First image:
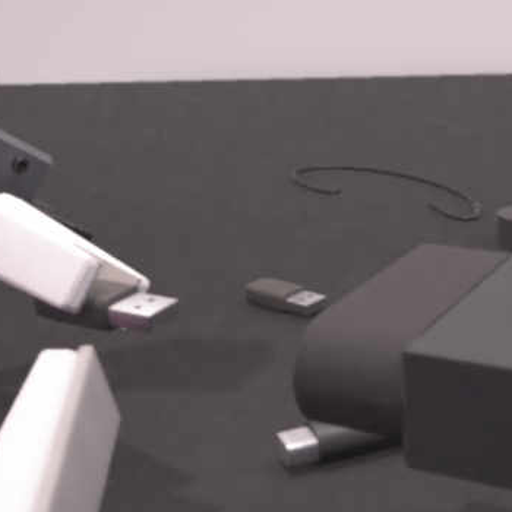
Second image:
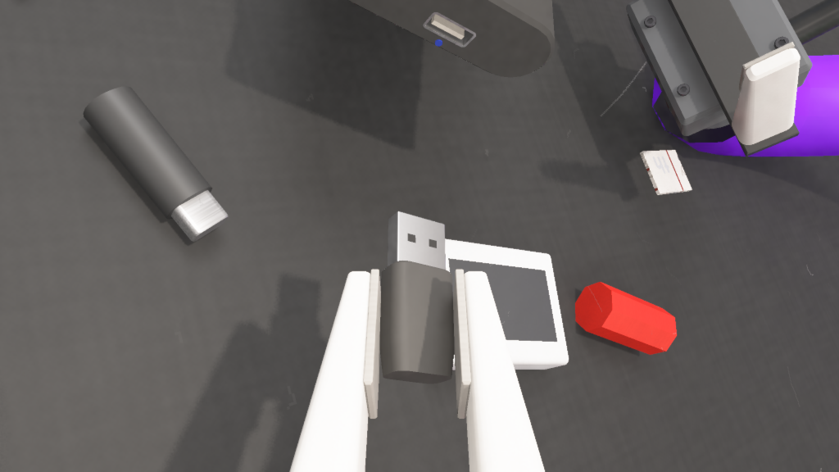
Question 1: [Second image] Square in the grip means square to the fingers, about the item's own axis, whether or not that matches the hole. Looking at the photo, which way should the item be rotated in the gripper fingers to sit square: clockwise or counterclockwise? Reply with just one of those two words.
counterclockwise

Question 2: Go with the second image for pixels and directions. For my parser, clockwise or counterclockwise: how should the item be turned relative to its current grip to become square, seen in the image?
counterclockwise

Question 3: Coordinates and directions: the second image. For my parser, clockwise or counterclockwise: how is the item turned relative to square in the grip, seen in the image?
clockwise

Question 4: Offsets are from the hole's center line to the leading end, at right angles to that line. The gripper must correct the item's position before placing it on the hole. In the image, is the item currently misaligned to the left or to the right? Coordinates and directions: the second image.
To the left

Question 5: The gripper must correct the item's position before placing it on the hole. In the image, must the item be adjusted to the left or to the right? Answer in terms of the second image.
To the right

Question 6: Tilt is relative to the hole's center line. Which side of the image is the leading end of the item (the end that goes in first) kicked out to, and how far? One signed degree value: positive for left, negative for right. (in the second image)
3°

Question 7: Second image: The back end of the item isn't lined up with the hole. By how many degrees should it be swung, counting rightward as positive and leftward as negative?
-3°
